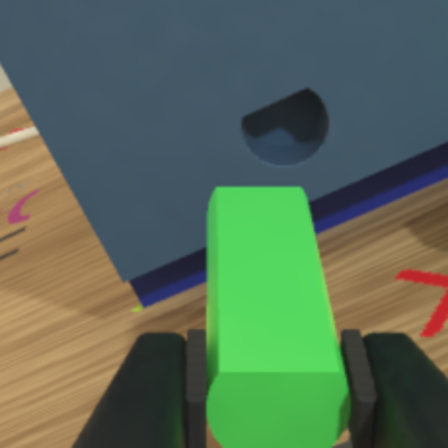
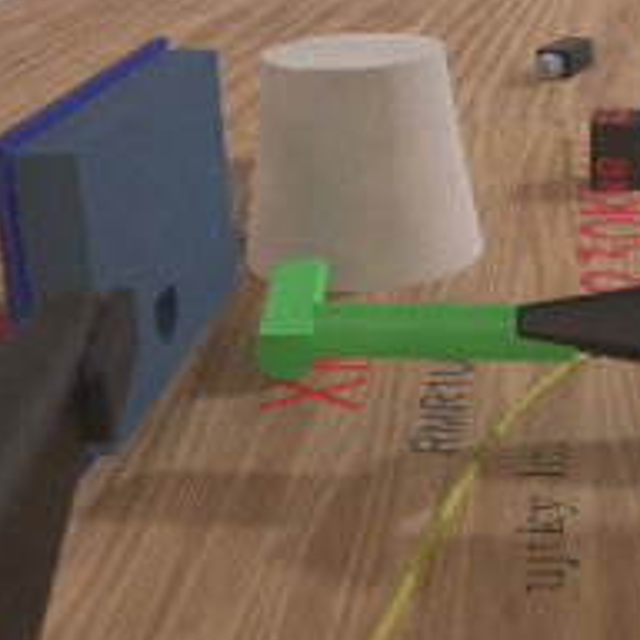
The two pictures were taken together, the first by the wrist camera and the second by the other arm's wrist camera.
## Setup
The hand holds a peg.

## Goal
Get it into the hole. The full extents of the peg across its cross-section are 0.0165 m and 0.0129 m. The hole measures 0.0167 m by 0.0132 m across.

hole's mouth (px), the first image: (284, 125)
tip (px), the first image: (258, 213)
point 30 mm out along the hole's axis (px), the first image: (295, 178)
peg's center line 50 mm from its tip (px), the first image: (273, 365)
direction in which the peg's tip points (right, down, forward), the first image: [0.00, -0.45, 0.89]
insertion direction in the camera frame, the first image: [0.00, -0.45, 0.89]
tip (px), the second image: (318, 322)
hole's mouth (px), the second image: (167, 311)
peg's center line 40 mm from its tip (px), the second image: (488, 325)
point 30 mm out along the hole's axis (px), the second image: (286, 312)
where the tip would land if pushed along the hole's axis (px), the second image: (157, 320)
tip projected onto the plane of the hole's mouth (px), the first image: (250, 139)
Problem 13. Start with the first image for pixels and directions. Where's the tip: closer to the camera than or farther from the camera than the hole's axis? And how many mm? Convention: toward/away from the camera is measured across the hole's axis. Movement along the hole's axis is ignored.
farther, 2 mm
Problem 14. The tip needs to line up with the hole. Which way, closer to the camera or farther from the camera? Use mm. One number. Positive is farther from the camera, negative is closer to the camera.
-2
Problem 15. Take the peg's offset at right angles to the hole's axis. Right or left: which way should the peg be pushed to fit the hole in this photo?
It should be pushed to the right.
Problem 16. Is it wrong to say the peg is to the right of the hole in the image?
Yes
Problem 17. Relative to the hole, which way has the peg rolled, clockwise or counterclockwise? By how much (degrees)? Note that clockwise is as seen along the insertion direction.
clockwise, 25 degrees
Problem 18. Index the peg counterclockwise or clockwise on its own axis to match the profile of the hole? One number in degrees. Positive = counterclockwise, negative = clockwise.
25
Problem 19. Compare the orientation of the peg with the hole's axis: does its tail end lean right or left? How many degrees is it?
0 degrees
